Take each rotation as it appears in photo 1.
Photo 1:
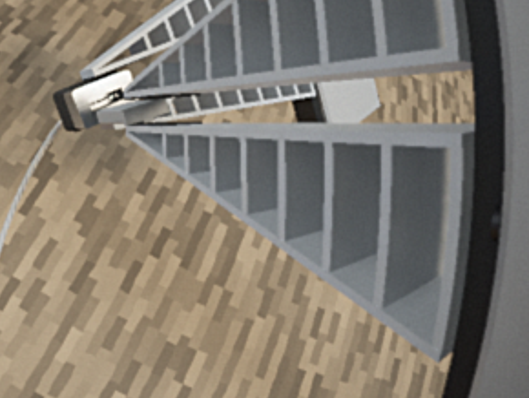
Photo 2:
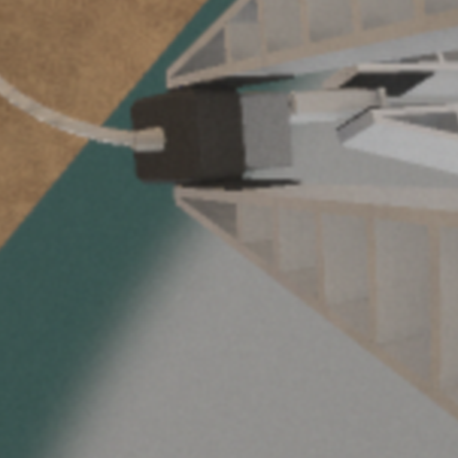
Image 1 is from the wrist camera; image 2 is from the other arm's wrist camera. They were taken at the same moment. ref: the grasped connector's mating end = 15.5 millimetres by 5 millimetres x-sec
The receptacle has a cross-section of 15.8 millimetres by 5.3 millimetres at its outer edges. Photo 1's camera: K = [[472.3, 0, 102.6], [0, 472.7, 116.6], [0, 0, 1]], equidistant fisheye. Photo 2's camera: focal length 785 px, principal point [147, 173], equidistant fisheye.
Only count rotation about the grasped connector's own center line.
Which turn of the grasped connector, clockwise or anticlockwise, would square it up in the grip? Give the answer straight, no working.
clockwise
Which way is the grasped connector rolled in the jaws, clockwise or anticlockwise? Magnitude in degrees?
anticlockwise, 13°
